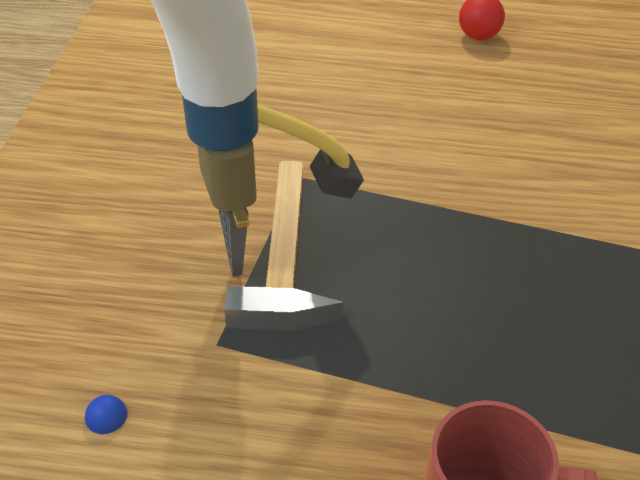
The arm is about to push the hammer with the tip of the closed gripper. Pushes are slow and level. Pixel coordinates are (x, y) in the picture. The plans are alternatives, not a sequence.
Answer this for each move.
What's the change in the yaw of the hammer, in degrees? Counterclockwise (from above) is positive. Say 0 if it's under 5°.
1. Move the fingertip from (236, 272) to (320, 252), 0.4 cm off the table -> -37
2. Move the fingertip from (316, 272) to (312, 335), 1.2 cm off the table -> -35
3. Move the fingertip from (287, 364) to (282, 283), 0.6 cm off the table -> 38
